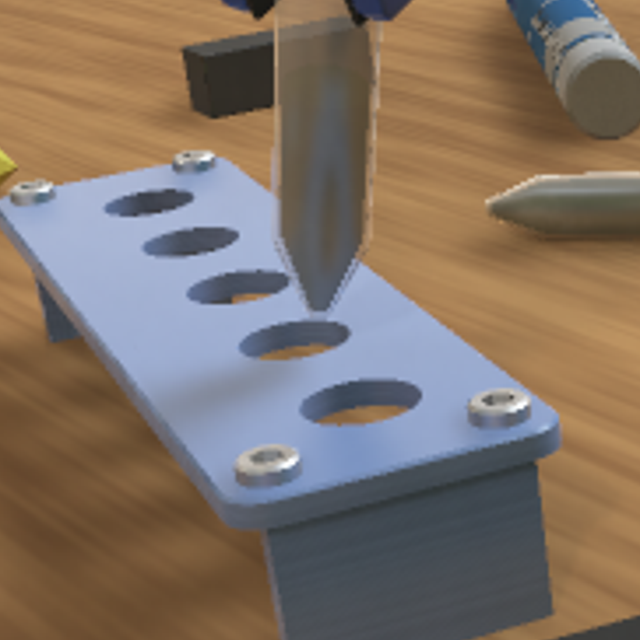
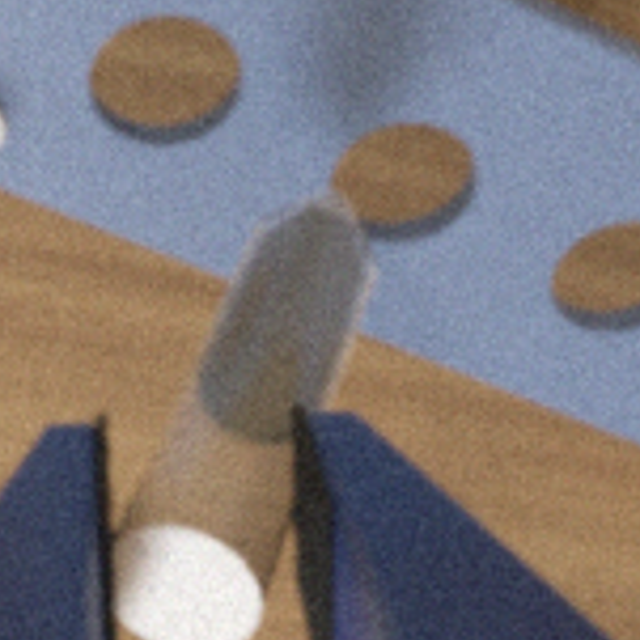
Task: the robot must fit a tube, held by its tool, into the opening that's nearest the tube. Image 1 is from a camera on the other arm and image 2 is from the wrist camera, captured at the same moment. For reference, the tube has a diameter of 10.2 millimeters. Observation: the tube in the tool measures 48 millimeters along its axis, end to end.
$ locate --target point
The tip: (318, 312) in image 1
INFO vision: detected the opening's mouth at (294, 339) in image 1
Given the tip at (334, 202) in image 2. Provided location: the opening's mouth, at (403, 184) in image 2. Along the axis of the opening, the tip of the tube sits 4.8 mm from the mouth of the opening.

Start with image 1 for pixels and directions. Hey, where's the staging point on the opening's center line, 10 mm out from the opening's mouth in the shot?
(280, 253)

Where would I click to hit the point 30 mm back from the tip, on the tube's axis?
(327, 58)

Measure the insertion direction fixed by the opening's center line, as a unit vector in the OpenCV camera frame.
[0.09, 0.87, 0.48]

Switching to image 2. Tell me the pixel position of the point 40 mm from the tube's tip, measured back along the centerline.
(211, 512)

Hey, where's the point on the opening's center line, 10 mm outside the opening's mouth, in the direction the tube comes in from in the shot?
(422, 258)

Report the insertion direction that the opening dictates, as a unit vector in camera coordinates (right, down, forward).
[-0.01, -0.62, 0.79]

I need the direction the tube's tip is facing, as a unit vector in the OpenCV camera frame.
[0.31, -0.52, 0.79]

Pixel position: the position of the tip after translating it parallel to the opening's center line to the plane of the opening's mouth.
(327, 168)

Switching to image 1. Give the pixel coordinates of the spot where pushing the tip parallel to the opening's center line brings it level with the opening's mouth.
(325, 353)

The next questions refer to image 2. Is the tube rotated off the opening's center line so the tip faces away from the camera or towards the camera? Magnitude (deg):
away, 10 degrees

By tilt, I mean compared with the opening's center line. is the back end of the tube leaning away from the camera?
no

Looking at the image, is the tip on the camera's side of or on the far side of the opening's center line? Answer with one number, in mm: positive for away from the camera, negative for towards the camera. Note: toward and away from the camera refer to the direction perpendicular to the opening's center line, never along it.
-3.4

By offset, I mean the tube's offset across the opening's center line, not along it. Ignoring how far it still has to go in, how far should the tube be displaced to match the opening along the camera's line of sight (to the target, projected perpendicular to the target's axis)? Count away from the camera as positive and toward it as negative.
+3.4 mm

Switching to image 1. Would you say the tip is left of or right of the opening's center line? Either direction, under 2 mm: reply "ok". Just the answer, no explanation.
right

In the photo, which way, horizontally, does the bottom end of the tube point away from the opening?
Left
